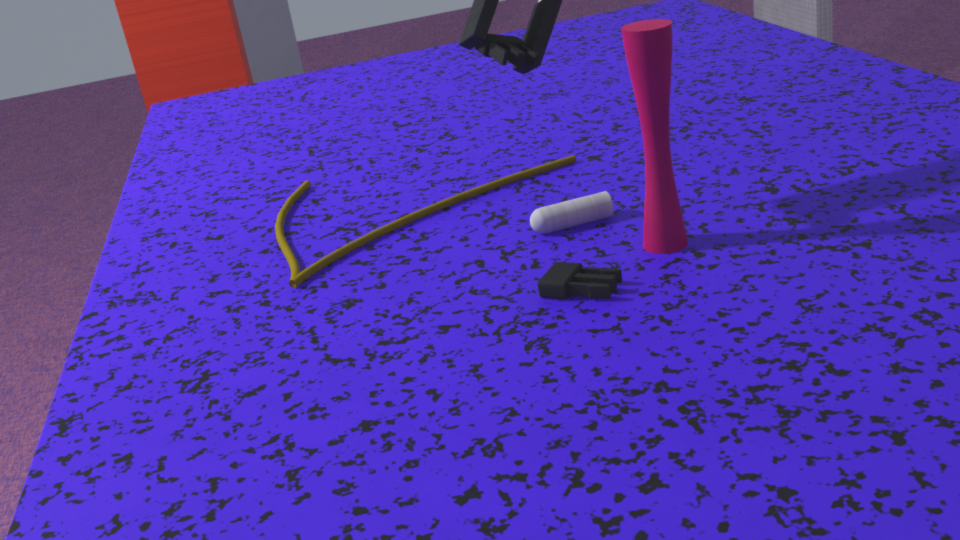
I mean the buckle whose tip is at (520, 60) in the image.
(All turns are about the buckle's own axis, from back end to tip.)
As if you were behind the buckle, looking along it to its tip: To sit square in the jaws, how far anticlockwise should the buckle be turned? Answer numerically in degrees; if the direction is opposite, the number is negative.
+16.4
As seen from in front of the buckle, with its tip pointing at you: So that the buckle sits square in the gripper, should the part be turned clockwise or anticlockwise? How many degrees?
clockwise, 16.4°
